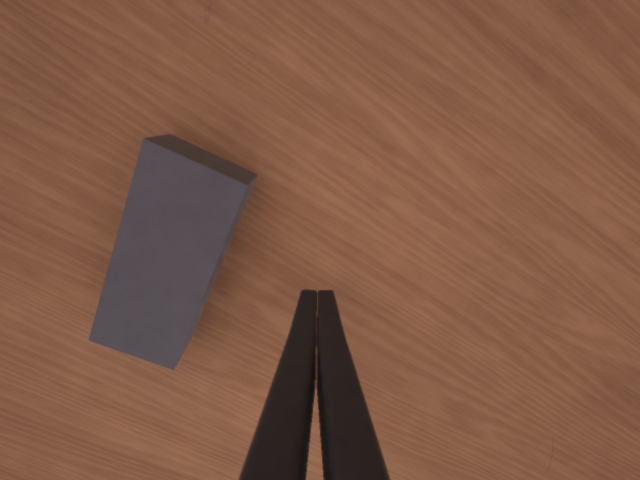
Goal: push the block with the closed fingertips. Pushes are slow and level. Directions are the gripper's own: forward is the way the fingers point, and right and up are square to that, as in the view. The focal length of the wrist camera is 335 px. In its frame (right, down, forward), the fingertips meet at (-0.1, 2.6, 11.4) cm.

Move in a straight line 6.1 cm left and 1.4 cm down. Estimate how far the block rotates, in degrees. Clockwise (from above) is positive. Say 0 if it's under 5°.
25
